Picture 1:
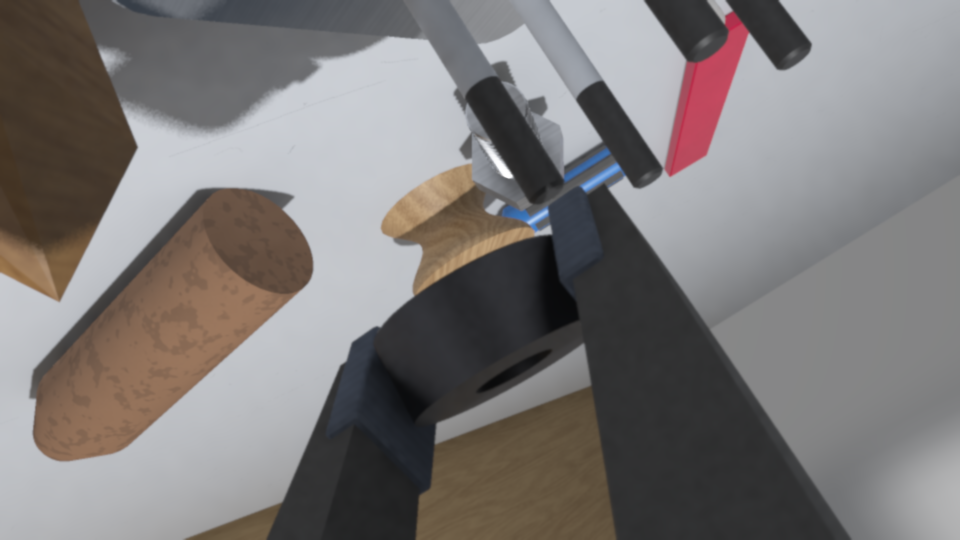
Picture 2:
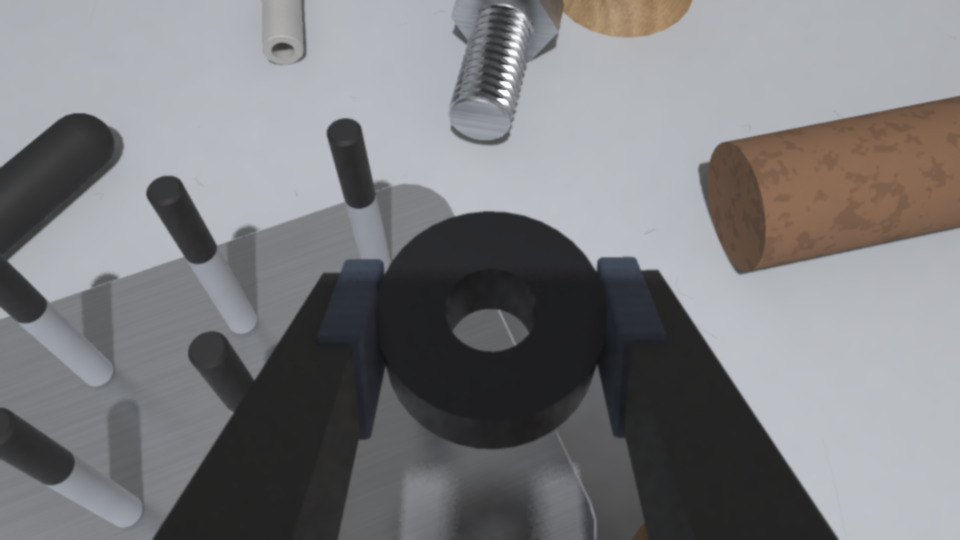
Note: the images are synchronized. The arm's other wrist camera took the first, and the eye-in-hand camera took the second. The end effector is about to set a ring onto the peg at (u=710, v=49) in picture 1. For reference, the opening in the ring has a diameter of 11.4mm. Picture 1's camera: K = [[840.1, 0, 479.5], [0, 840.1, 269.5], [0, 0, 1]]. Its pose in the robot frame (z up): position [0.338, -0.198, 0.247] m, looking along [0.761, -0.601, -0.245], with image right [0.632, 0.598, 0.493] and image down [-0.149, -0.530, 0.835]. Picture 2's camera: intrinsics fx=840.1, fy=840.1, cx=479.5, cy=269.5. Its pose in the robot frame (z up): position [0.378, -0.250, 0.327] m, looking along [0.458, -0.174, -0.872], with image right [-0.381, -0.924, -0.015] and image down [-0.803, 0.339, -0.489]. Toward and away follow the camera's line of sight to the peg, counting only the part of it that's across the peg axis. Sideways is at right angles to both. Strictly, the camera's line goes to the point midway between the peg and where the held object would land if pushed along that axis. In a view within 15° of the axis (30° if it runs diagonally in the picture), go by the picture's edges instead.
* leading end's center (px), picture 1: (470, 293)
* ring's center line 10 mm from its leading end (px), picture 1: (507, 358)
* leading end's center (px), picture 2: (490, 346)
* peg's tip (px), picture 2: (207, 348)
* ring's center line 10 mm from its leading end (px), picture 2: (491, 315)
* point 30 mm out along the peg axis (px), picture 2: (132, 245)
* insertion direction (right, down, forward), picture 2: [0.02, 0.49, 0.87]
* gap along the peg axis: 9.8 mm
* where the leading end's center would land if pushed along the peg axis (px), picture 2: (490, 374)
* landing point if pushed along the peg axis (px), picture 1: (435, 233)

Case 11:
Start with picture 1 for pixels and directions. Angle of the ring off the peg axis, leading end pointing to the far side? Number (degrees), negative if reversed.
1

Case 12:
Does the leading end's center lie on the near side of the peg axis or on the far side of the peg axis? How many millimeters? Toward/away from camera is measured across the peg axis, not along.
0.0 mm

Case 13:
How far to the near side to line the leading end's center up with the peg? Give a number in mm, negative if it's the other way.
0.0

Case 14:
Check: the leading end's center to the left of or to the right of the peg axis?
left

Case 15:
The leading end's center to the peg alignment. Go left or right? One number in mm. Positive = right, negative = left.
43.0

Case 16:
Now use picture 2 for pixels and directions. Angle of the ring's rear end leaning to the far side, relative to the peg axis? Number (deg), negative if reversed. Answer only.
-1
